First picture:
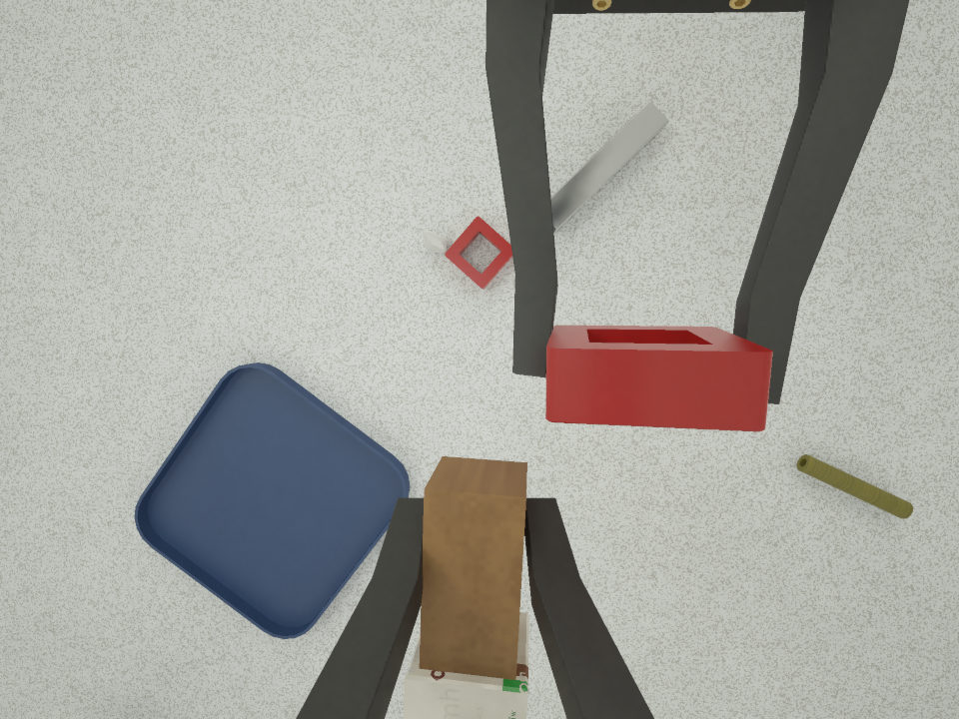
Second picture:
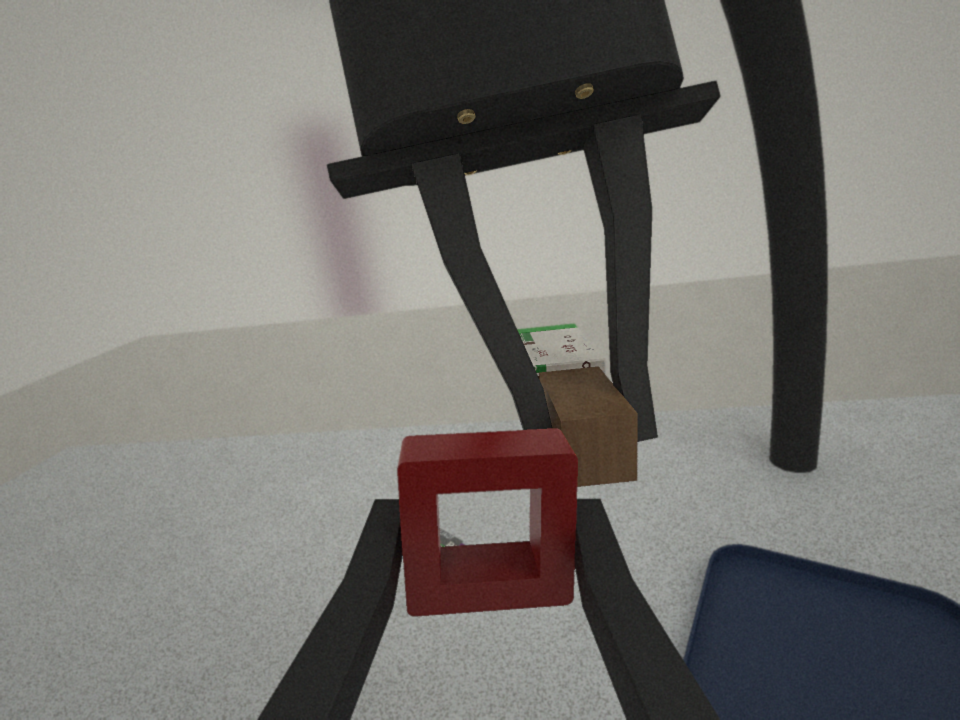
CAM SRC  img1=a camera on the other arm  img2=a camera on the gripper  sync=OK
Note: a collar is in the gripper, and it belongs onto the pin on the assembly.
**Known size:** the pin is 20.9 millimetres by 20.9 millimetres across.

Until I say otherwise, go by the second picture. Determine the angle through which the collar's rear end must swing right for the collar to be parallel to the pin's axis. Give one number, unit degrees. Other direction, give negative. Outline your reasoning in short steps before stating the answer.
Leading end at (484, 503)
10 mm back along its center line: (488, 527)
If it were straight, that would be at (486, 529)
The difference has a component of 2.5 px right
At about 4.48 px/mm, that's 2.5 / 4.48 = 0.6 mm
Its rear end leans asin(0.6 / 10) = 3° that way, so its leading end points left
Answer: -3
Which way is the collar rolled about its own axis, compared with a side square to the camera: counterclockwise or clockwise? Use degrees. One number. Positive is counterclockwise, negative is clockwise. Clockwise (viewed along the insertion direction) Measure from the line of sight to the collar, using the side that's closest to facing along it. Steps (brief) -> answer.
Across its leading end, its midline runs from (406, 508) to (561, 499)
Square to the camera, that would run from (407, 516) to (560, 490)
So it's rolled about 7° clockwise
Answer: -7
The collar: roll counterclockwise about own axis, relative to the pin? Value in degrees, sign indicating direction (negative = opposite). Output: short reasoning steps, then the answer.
Across its leading end, its midline runs from (406, 508) to (561, 499)
Matched to the pin, that would run from (406, 513) to (561, 493)
So it's rolled about 5° clockwise
Answer: -5
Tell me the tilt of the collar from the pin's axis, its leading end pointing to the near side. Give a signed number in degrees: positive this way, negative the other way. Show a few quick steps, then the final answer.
If it were straight, the collar would be seen about 34° from end-on
It's seen about 31° from end-on
Its rear end leans 34 - 31 = 3° to the near side, so its leading end points to the far side
Answer: -3
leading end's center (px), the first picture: (639, 400)
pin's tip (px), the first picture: (480, 474)
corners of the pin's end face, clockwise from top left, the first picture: (442, 456), (527, 462), (526, 497), (424, 489)
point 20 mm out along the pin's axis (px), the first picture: (483, 387)
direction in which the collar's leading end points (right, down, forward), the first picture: [0.01, 0.98, 0.18]
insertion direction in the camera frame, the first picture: [-0.04, 0.99, 0.14]
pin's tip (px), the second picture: (600, 451)
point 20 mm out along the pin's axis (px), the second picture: (622, 491)
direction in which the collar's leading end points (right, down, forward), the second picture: [-0.08, -0.25, 0.96]
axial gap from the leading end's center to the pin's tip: 19.2 mm
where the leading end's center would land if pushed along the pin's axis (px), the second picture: (481, 464)
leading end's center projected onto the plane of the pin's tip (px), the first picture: (631, 486)
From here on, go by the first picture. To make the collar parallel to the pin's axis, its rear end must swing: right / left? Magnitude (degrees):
3° right
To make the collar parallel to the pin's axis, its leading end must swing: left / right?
left
